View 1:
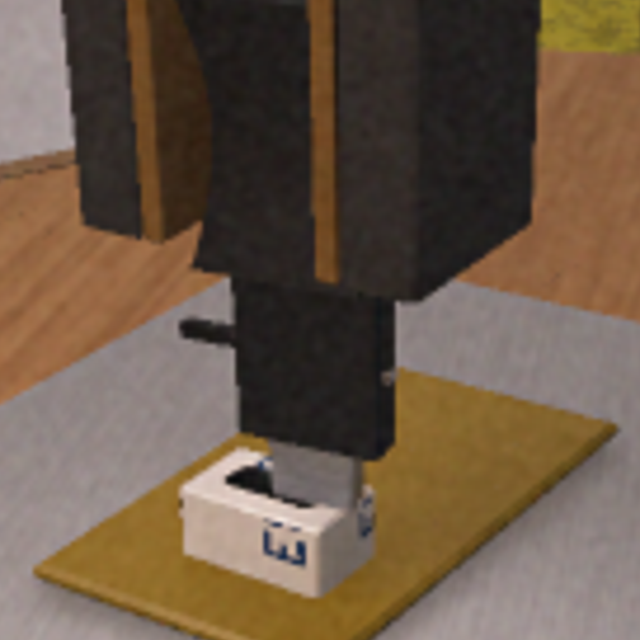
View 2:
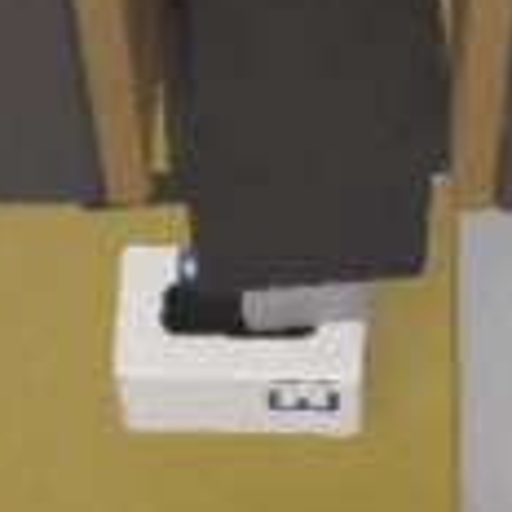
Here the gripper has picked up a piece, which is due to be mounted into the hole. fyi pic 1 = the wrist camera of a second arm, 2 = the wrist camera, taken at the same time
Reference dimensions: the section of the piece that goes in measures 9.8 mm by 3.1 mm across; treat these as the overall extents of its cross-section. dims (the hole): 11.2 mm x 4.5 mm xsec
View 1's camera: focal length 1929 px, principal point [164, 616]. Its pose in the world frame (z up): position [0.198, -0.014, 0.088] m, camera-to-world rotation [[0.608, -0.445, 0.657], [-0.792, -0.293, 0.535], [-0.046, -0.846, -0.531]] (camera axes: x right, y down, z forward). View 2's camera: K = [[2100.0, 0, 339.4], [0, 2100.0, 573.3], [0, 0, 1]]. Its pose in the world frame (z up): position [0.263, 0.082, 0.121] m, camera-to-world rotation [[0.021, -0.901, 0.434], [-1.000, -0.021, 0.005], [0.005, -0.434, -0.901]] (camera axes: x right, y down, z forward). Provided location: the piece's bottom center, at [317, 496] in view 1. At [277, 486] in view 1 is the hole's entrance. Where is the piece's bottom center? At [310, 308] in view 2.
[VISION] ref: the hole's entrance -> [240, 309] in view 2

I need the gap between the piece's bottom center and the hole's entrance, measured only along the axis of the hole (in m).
0.000
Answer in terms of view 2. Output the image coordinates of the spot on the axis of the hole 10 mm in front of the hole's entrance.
[235, 230]
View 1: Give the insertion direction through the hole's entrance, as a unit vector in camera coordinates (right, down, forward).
[0.05, 0.85, 0.53]
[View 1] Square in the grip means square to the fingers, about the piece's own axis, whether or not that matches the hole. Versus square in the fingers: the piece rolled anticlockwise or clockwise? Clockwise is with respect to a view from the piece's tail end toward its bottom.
Anticlockwise
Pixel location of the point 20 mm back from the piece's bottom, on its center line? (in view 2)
[307, 148]
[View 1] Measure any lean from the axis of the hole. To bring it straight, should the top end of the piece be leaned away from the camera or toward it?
Lean it 1.6 degrees away from the camera.
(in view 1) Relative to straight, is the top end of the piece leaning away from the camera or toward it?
It leans 1.6 degrees toward the camera.
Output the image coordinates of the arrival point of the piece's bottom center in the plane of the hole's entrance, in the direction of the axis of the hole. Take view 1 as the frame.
[317, 498]
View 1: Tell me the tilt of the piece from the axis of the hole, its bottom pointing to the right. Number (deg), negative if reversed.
1.1
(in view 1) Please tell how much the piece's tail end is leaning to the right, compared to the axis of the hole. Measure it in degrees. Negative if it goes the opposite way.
-1.1
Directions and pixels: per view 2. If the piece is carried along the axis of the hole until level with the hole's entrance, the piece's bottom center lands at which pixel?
[310, 309]
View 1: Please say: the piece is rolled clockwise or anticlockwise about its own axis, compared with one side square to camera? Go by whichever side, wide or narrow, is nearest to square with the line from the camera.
Clockwise
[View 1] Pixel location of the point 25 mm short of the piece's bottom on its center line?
[311, 276]
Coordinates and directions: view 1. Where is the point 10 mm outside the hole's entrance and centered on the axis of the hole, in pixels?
[275, 401]
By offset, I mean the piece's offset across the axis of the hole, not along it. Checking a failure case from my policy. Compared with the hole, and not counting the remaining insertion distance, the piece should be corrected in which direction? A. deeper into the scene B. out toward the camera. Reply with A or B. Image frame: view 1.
A
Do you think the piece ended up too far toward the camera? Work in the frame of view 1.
Yes
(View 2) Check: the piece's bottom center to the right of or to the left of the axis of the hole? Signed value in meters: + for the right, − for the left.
0.005
